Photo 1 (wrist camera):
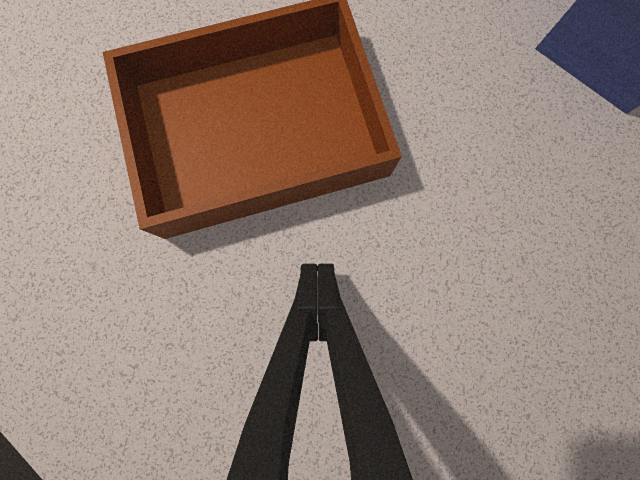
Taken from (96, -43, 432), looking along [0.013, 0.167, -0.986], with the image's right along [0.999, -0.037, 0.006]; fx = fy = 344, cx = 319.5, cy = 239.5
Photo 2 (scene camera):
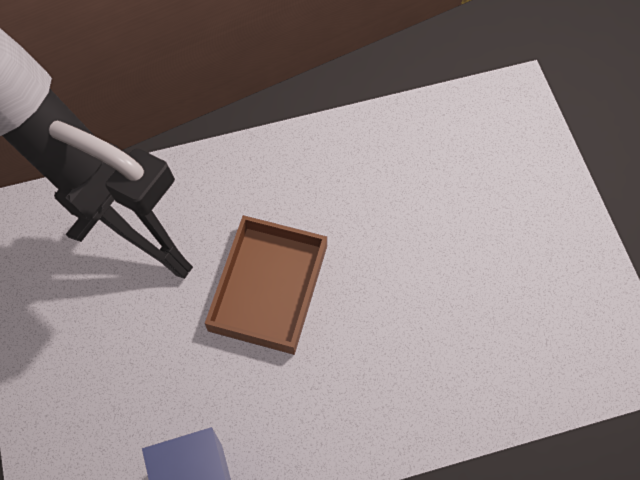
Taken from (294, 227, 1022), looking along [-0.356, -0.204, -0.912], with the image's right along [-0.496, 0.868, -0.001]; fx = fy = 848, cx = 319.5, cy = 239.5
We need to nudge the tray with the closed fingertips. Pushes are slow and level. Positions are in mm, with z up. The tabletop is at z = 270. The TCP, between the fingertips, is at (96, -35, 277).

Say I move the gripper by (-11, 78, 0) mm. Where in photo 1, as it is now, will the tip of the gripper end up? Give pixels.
(288, 117)

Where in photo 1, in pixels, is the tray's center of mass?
(255, 121)

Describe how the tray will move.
It slides, and turns counterclockwise by about 20° (seen from above).
